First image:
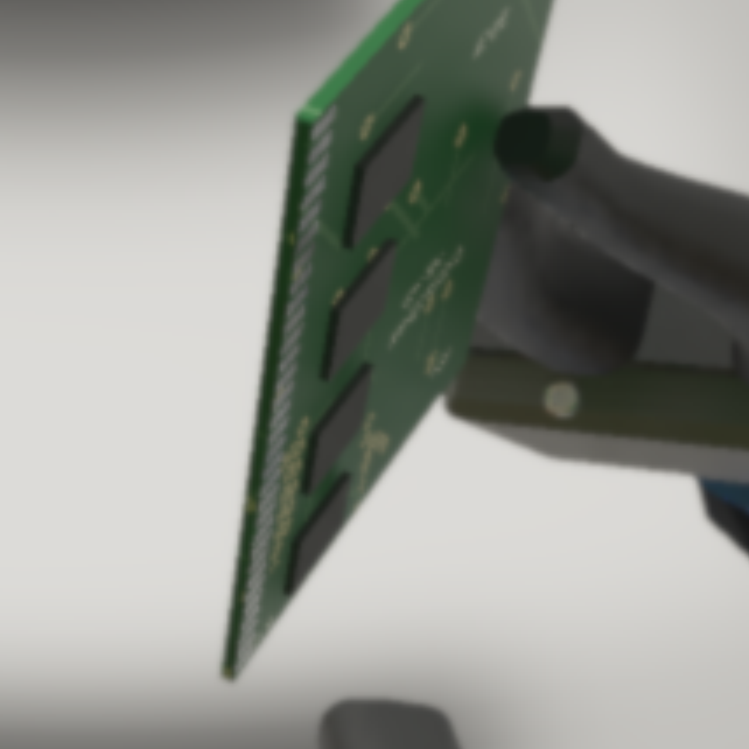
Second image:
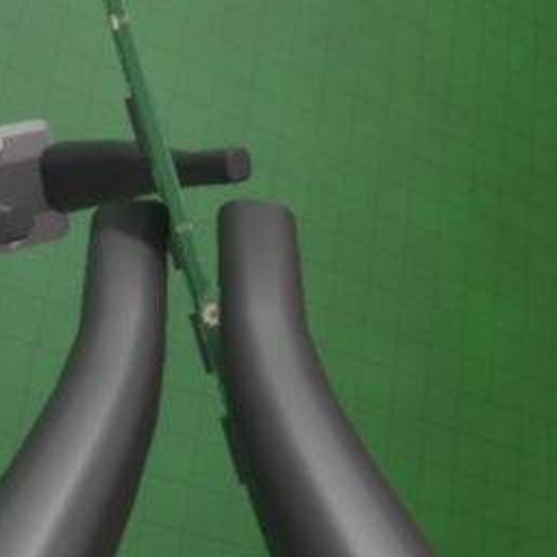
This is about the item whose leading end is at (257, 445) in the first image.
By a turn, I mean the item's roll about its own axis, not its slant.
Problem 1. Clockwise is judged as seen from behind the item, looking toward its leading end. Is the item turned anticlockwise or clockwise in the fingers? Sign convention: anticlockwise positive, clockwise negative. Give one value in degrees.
+17.2
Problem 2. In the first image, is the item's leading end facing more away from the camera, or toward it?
Toward
